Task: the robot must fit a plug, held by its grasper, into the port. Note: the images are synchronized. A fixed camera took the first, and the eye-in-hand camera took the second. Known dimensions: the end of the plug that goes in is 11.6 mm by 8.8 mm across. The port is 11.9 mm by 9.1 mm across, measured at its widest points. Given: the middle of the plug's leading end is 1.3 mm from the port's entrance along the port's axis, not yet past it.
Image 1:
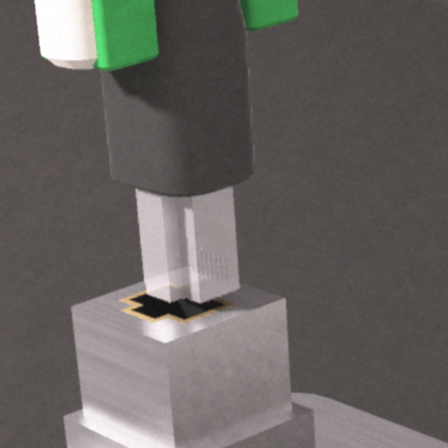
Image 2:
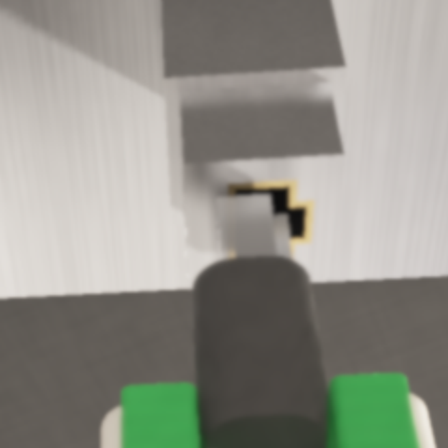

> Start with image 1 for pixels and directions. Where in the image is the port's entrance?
(176, 302)

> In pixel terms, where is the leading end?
(191, 287)

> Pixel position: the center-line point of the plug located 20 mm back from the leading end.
(179, 138)

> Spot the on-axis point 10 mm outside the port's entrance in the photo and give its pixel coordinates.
(170, 229)

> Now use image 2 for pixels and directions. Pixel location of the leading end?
(242, 231)

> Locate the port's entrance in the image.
(261, 224)

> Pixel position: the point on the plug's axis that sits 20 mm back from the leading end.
(253, 340)

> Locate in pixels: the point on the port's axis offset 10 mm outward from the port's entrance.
(267, 276)

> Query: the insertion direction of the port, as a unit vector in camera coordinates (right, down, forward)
[0.01, -0.75, 0.66]

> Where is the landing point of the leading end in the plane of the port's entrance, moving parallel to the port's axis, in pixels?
(242, 224)

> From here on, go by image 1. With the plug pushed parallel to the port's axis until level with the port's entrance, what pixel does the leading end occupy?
(192, 297)

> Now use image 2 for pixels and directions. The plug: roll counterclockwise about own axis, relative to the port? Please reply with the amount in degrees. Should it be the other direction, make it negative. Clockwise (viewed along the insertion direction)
0

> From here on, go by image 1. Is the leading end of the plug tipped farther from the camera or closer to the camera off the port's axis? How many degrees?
0°
